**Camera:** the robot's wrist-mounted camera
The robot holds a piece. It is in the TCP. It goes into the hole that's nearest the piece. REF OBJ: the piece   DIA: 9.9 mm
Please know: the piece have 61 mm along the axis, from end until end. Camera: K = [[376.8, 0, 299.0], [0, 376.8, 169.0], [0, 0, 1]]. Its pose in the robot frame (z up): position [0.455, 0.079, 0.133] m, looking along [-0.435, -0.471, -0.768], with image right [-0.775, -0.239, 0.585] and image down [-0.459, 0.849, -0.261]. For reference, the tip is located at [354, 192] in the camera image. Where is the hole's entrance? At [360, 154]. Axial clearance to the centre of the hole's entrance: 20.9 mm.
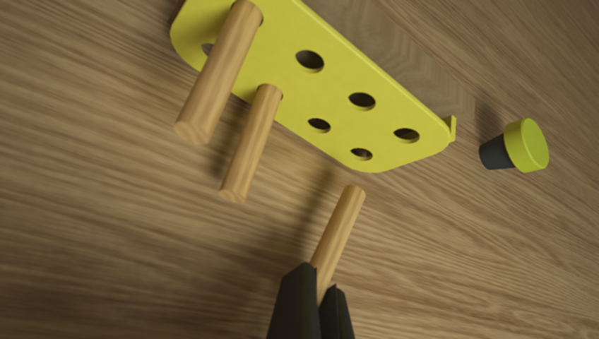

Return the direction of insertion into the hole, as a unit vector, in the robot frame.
[0.00, -1.00, 0.00]

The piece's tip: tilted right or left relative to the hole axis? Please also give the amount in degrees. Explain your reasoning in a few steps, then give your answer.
Tip at [354, 192]
30 mm back along its center line: [329, 249]
If it were straight, that would be at [342, 258]
The difference has a component of 14.1 px left
At about 2.55 px/mm, that's 14.1 / 2.55 = 5.5 mm
Its tail end leans asin(5.5 / 30) = 11° that way, so its tip points right
Final answer: Right, 11°

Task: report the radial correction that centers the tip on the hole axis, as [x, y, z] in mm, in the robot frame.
[-0.7, 0.0, -1.7]

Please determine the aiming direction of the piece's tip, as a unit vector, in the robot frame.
[-0.24, -0.97, 0.00]

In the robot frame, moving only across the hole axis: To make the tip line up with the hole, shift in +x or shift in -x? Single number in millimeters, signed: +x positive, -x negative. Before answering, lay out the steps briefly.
Move right ≈ -0.5 mm, along [-0.77, 0.00, 0.64]
Move away from the camera ≈ 1.7 mm, along [-0.64, 0.00, -0.77]
x: -0.5 × -0.77 + 1.7 × -0.64 = -0.7 mm
Final answer: -0.7

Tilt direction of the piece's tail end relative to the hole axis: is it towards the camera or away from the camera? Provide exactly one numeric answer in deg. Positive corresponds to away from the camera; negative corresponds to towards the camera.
-9

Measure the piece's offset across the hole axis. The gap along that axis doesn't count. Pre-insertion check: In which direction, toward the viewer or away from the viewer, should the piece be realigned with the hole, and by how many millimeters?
Away from the viewer, 1.7 mm

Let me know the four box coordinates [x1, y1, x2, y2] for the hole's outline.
[349, 147, 372, 161]

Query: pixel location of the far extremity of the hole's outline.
[359, 160]

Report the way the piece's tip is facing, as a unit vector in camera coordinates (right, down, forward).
[0.42, -0.71, 0.56]

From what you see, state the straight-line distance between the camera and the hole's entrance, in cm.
17.8 cm

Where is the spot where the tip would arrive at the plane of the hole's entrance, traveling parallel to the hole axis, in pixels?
[362, 152]

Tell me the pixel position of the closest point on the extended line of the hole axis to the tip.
[353, 193]
